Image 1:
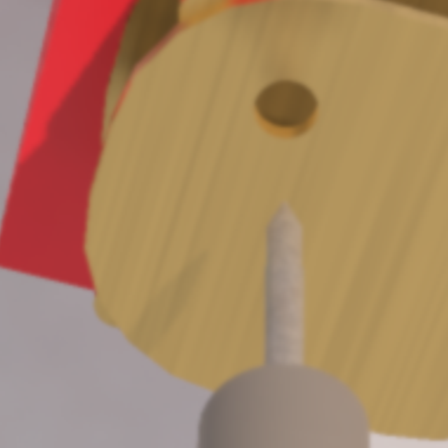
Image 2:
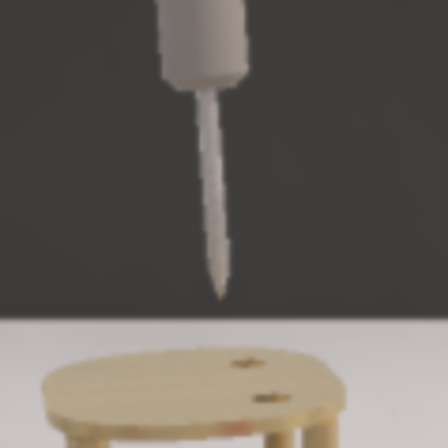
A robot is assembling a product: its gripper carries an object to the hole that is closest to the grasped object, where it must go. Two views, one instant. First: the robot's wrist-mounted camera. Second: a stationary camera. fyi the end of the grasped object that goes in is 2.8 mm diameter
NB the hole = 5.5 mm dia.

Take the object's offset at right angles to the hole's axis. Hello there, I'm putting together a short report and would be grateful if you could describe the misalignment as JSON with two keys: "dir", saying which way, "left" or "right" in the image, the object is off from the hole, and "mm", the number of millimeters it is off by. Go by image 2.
{"dir": "left", "mm": 3.4}
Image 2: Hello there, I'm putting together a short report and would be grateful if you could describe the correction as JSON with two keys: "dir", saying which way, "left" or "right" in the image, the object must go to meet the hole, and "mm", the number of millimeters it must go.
{"dir": "right", "mm": 3.4}
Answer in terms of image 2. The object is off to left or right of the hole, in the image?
Left
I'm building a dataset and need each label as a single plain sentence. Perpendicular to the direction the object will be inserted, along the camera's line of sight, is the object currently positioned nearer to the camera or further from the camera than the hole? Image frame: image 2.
It is positioned nearer to the camera.
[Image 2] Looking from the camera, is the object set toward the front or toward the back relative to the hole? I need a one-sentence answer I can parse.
It is set toward the front.
